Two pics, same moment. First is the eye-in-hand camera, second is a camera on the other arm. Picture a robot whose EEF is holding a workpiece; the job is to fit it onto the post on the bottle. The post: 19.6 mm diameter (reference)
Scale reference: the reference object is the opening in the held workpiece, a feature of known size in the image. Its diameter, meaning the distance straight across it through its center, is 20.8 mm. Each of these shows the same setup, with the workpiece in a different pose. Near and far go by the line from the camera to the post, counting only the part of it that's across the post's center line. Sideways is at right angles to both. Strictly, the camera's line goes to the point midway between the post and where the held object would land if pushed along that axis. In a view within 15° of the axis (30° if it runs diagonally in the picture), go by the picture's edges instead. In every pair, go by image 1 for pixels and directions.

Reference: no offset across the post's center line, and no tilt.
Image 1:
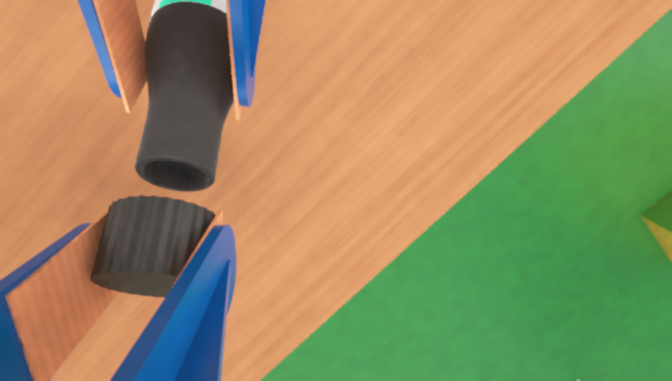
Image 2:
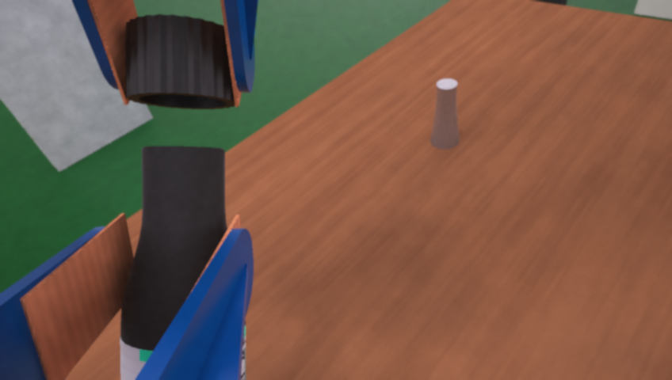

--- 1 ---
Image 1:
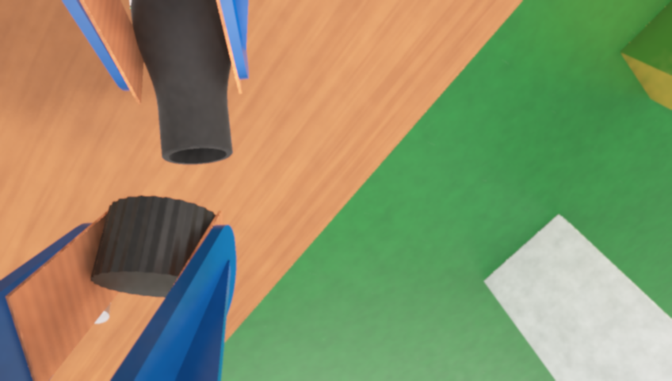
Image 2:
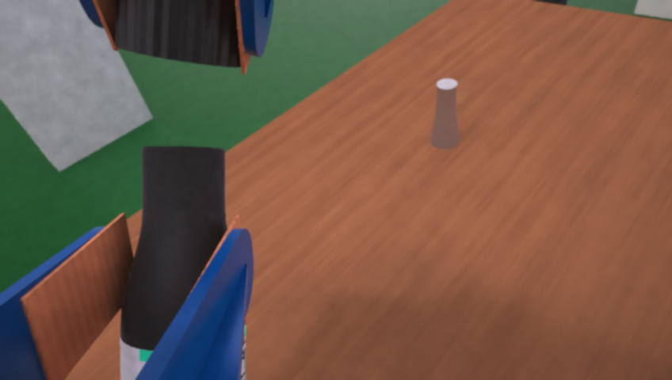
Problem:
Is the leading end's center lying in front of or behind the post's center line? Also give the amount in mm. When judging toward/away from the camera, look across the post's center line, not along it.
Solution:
In front, 13.4 mm

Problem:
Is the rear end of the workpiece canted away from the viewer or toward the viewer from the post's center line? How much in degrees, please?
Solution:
Toward, 13°

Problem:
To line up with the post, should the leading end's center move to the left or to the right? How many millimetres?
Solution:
Right, 9.1 mm
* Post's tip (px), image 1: (198, 156)
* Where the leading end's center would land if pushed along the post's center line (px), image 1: (161, 144)
